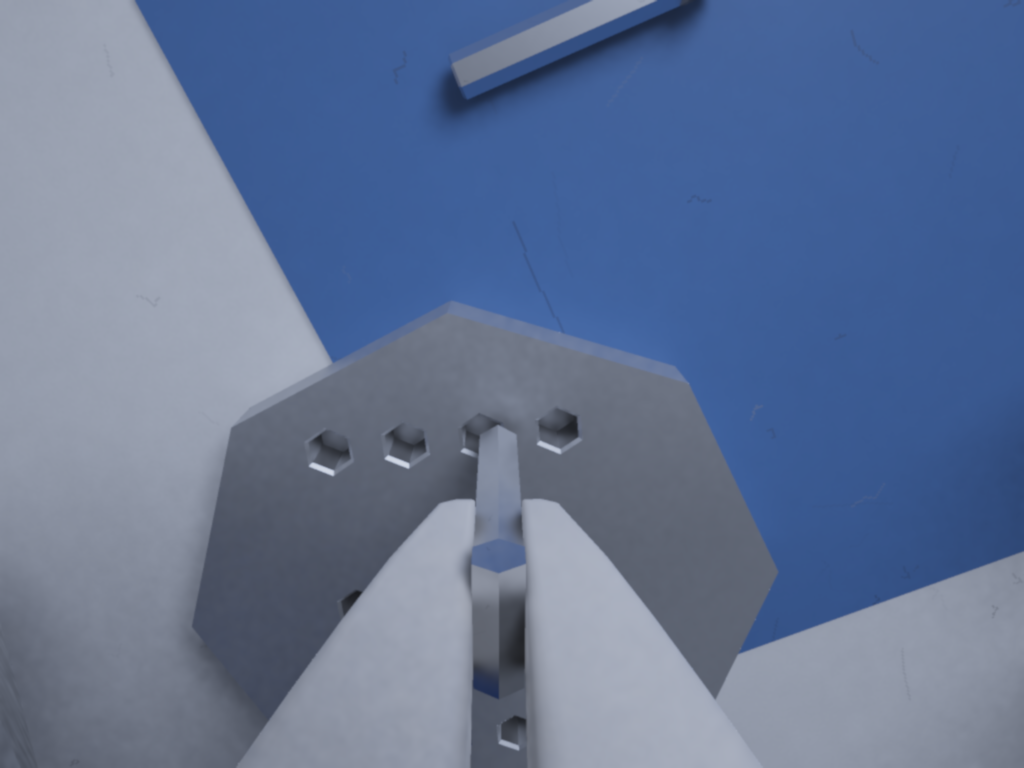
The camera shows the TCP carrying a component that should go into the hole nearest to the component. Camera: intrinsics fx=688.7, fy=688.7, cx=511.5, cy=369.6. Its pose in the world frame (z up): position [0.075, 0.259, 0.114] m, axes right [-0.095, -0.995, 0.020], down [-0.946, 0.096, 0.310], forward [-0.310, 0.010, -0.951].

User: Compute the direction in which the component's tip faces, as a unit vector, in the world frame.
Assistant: [0.00, 0.00, -1.00]
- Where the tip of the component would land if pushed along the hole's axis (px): (498, 436)

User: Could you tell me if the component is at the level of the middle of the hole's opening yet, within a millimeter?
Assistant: No
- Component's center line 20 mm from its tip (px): (498, 504)

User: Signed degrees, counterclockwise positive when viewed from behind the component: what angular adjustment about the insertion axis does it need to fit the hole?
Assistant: +6

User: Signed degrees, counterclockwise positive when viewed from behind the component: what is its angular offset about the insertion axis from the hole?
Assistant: -6
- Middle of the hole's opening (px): (482, 437)

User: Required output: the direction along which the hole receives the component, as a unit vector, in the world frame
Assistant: [0.00, 0.00, -1.00]

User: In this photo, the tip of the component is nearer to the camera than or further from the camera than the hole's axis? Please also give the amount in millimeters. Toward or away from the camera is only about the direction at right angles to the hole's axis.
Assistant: Nearer, 0.2 mm
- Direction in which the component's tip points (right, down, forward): [-0.02, -0.31, 0.95]
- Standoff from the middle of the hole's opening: 2.6 mm

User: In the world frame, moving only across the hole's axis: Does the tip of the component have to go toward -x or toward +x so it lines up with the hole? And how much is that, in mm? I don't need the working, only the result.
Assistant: +x, 0.2 mm
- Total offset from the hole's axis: 2.7 mm
